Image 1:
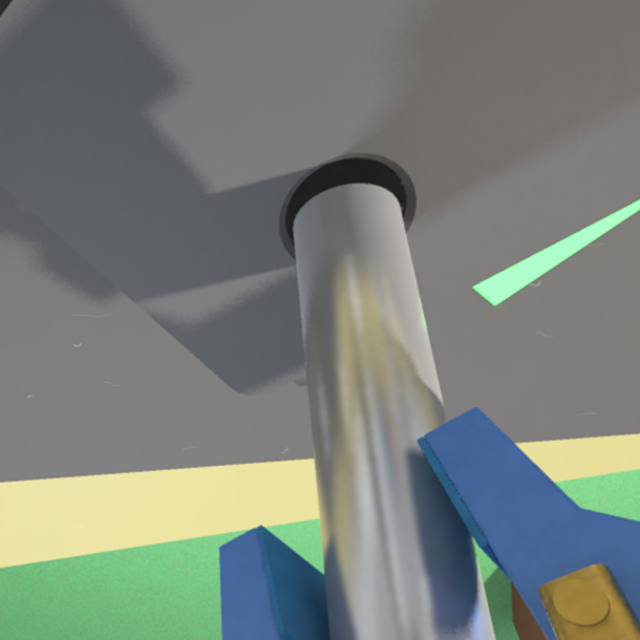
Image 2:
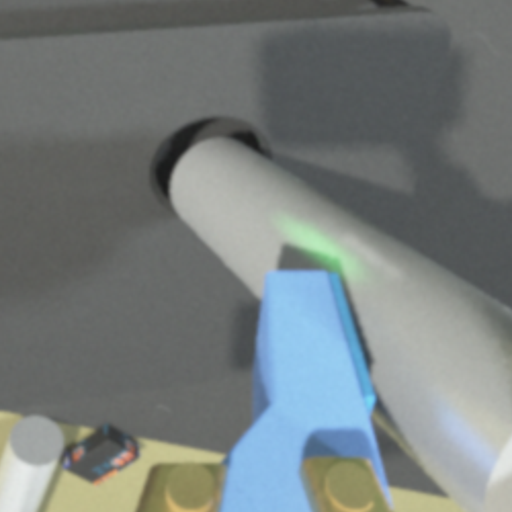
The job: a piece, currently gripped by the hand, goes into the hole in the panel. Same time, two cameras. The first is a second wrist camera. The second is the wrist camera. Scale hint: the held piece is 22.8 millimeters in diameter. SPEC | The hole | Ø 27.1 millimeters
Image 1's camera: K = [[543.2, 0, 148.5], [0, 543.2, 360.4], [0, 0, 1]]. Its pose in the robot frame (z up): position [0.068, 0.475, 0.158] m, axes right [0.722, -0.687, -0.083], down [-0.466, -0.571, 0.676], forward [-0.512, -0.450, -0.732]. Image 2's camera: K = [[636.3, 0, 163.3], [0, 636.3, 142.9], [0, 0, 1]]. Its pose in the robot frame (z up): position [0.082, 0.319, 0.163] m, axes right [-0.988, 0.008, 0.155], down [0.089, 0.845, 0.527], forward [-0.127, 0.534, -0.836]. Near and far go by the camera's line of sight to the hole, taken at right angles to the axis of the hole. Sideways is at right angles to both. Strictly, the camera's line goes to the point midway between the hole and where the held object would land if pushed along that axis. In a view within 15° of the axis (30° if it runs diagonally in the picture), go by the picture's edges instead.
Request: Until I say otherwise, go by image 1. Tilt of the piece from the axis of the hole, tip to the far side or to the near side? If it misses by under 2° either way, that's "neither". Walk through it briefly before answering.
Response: If it were straight, the piece would be seen about 31° from end-on
It's seen about 48° from end-on
Its tail end leans 48 - 31 = 17° to the far side, so its tip points to the near side
=> Near side
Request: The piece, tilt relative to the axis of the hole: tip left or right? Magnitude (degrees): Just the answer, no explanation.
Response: 8° right
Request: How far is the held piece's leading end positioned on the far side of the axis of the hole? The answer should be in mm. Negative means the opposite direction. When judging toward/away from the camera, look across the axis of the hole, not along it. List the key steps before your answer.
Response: Image 1: tip at [345, 222], hole at [345, 218]
Image 2: tip at [215, 183], hole at [211, 170]
Let g be the gap along the axis, d the offset away from image 1's camera, and s the offset to the right in image 1
s ≈ -0.4 mm
In image 1 it looks 0.9 mm out along the axis: 0.51 g + 0.86 d = 0.9
In image 2 it looks 3.3 mm out along the axis: 0.6 g - 0.67 d - 0.43 s = 3.3
Solving: g = 3.8 mm, d = -1.2 mm
=> -1.2
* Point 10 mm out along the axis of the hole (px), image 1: [354, 240]
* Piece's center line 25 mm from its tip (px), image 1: [359, 314]
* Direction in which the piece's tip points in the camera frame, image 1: [0.06, -0.87, 0.48]
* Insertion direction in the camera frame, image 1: [0.08, -0.68, 0.73]
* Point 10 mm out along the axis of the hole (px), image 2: [220, 194]
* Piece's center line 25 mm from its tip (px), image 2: [266, 225]
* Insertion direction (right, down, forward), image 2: [-0.15, -0.53, 0.84]
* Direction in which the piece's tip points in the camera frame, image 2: [-0.35, -0.28, 0.90]
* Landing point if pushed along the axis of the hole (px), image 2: [211, 174]
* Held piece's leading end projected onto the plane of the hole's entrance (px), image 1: [342, 214]
